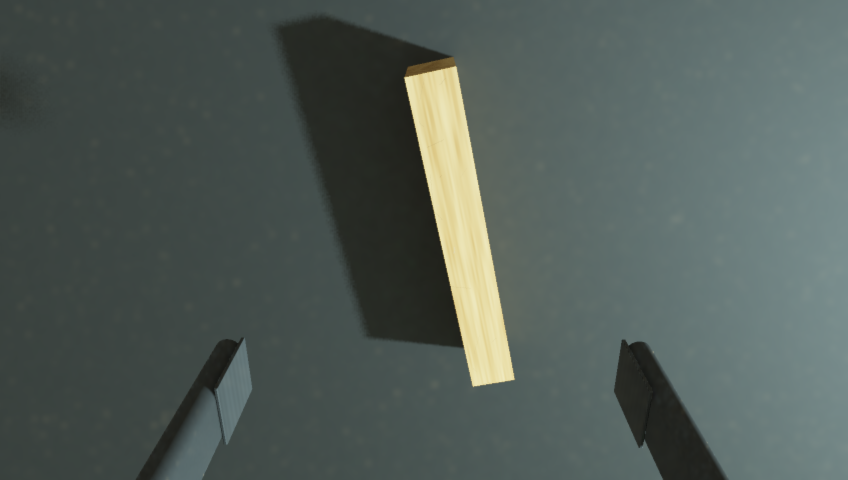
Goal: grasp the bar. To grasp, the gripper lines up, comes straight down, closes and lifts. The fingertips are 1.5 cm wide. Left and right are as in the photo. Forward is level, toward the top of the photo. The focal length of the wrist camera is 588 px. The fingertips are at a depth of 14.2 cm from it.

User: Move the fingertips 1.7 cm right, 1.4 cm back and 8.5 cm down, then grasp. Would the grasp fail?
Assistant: No

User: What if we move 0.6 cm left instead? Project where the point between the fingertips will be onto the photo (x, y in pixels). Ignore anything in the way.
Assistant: [408, 364]

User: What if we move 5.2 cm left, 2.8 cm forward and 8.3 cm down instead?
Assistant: [286, 156]
